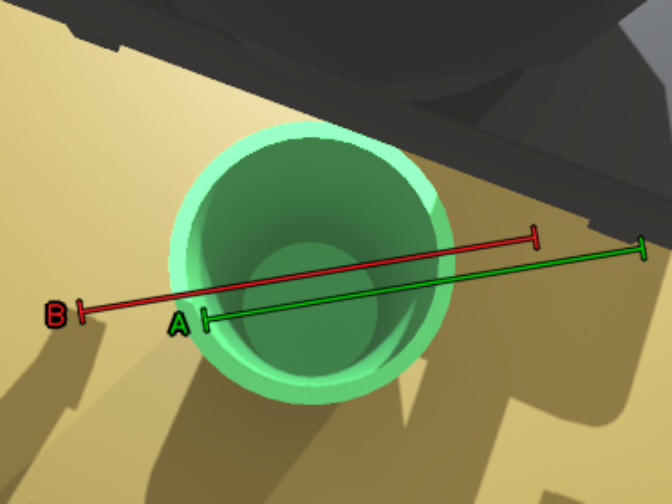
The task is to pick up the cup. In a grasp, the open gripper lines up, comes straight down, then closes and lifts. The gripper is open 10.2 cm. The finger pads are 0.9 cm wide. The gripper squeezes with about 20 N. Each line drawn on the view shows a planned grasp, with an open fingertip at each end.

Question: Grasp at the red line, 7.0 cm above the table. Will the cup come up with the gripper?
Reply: Yes.
